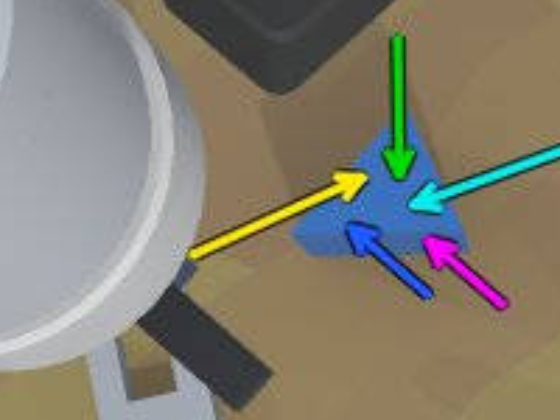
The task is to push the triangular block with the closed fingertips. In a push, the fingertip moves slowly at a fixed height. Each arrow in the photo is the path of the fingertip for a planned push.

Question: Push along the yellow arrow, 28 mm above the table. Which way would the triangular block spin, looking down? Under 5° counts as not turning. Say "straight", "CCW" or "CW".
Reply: straight
